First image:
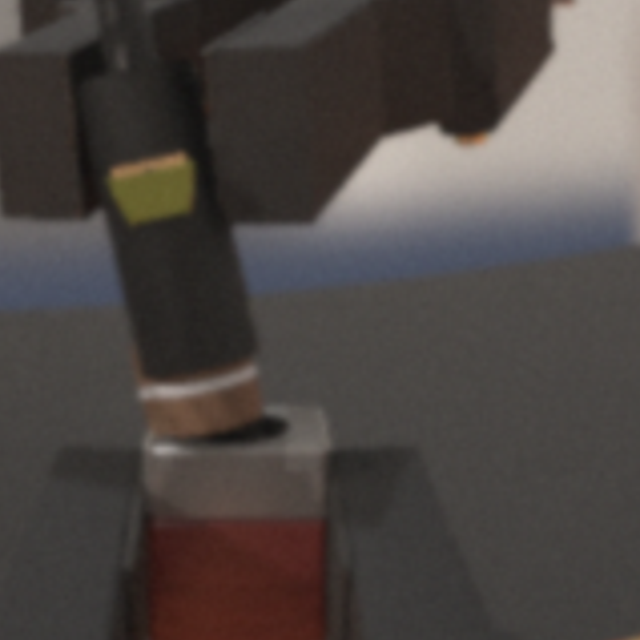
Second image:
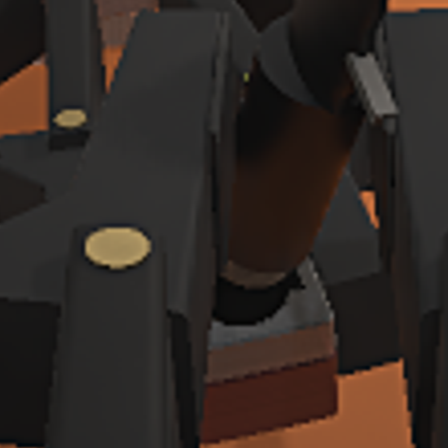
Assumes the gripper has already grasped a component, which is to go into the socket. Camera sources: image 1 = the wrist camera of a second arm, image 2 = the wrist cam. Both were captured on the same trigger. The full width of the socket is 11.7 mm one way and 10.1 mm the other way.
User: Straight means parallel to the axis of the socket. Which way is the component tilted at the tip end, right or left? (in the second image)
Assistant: Left
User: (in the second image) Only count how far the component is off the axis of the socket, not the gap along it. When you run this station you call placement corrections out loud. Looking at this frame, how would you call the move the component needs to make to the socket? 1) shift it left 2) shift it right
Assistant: 1
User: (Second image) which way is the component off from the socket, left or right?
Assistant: right
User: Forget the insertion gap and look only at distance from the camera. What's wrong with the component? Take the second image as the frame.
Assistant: Too far from the camera.
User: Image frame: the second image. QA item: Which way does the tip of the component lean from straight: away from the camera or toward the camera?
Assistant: The tip leans 5° away from the camera.
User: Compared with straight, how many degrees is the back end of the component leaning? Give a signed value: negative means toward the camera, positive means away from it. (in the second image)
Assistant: -5°
